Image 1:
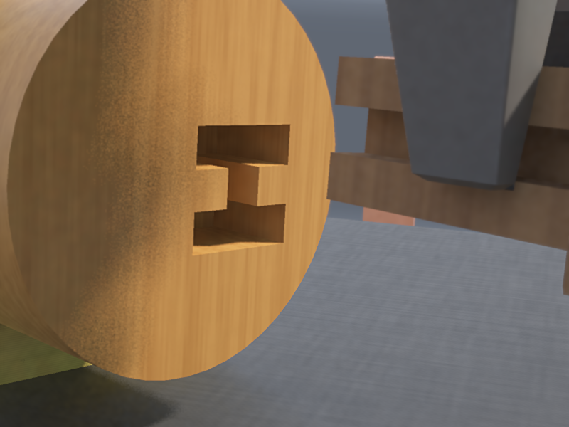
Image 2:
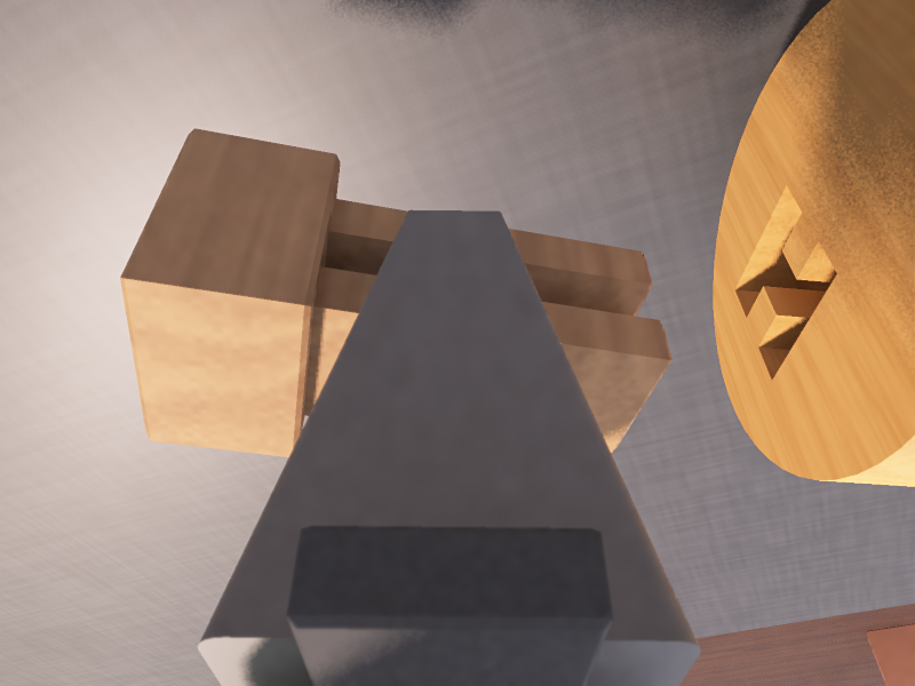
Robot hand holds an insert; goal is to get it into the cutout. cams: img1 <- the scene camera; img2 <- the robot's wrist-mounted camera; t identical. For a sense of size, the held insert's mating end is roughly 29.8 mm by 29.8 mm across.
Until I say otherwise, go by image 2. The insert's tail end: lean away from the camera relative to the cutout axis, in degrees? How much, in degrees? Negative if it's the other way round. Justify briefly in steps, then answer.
If it were straight, the insert would be seen about 72° from end-on
It's seen about 68° from end-on
Its tail end leans 72 - 68 = 4° towards the camera, so its tip points away from the camera
Answer: -4
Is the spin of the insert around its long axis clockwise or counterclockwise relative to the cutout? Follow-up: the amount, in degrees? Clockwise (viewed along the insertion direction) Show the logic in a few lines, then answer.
Across its tip, its midline runs from (621, 307) to (642, 406)
Matched to the cutout, that would run from (620, 309) to (643, 405)
So it's rolled about 2° clockwise
Answer: Clockwise, 2°
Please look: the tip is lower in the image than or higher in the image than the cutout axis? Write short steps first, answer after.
Tip at (631, 354), cutout at (779, 282)
Gap along the axis ≈ 33.2 mm
Pushed straight in, it lands at (787, 366)
Its miss has a component of 82.3 px down in the image
Scale that way ≈ 4.72 px/mm
Offset = 82.3 / 4.72 = 17.4 mm
Answer: Lower
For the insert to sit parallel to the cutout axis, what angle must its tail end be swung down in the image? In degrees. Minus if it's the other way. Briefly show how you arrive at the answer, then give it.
Tip at (631, 354)
50 mm back along its center line: (389, 317)
If it were straight, that would be at (386, 335)
The difference has a component of 18.3 px up in the image
At about 5.07 px/mm, that's 18.3 / 5.07 = 3.6 mm
Its tail end leans asin(3.6 / 50) = 4° that way, so its tip points down in the image
Answer: 4
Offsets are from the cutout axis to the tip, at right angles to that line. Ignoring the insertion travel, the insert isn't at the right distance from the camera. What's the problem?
It's too close to the camera.
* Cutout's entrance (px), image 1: (243, 187)
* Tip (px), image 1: (378, 129)
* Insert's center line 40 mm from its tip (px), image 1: (529, 149)
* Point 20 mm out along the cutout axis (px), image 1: (303, 199)
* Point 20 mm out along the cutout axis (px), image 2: (689, 275)
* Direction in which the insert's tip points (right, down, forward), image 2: [0.98, 0.14, 0.15]
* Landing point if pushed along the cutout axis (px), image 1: (272, 117)
